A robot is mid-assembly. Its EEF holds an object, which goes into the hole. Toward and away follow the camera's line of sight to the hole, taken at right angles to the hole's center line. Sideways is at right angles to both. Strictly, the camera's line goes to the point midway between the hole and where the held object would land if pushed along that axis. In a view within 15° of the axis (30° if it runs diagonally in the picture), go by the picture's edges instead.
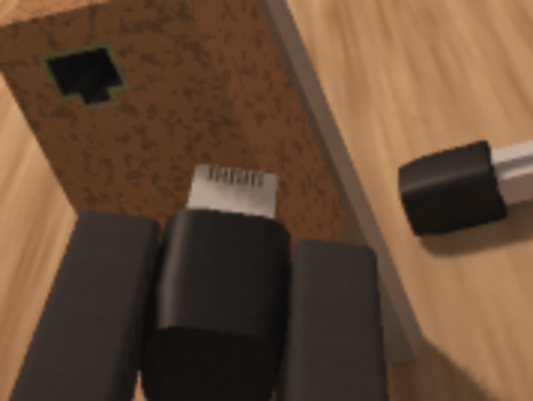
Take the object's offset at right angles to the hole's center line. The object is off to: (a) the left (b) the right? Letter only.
b
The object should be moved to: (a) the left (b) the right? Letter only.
a
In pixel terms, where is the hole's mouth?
x=84, y=72
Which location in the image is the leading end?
x=234, y=187
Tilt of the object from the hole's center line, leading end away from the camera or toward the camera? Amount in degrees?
away, 14°
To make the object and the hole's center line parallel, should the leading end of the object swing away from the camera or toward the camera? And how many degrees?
toward, 14°
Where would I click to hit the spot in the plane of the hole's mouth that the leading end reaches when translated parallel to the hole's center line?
x=257, y=146
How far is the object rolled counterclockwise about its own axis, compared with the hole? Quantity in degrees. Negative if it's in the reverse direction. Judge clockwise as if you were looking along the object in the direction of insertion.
-29
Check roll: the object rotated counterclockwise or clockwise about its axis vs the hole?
clockwise
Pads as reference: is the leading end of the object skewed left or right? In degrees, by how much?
0°
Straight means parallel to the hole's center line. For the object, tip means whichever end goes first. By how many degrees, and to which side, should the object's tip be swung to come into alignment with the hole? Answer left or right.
11 degrees, right
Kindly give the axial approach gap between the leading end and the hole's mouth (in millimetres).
10 mm
